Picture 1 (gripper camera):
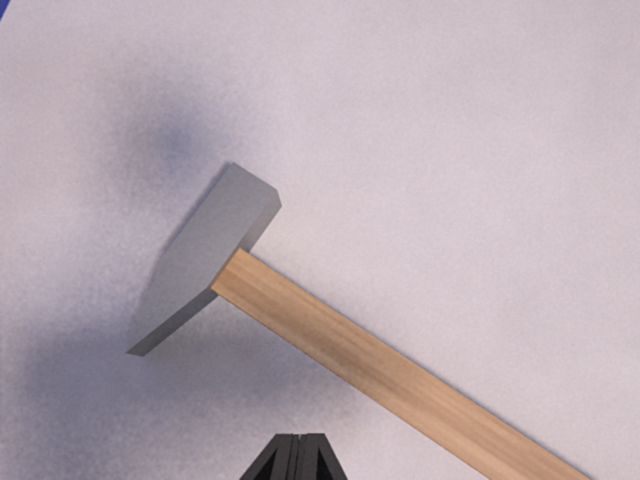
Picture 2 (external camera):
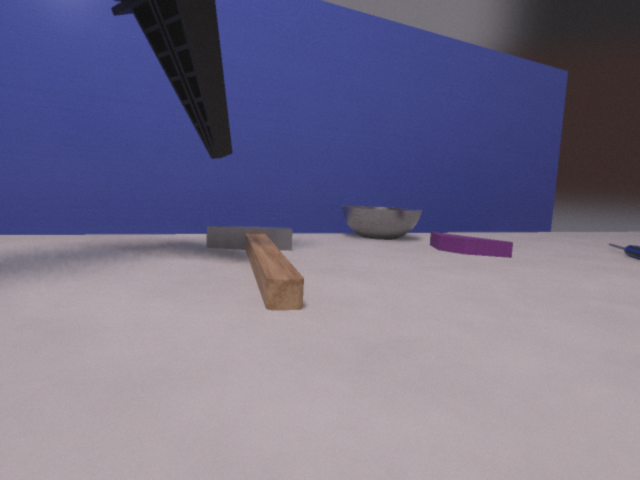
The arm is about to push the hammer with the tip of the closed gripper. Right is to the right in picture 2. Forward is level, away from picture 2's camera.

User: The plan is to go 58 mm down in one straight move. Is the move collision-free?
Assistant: Yes
